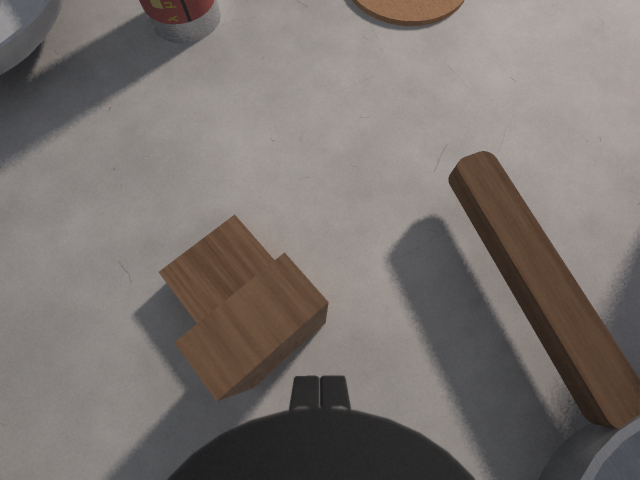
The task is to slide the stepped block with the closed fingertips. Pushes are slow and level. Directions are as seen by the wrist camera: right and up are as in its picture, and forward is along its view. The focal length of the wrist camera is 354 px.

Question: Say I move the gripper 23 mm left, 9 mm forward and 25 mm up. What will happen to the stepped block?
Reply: It slides along with almost no turn.

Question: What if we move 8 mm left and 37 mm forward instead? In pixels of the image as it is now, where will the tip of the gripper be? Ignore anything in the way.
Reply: [303, 365]

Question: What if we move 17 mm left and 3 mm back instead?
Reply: [269, 407]

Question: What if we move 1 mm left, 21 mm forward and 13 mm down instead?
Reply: [317, 410]

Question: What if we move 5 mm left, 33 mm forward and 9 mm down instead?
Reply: [308, 388]

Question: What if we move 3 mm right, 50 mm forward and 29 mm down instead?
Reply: [325, 414]
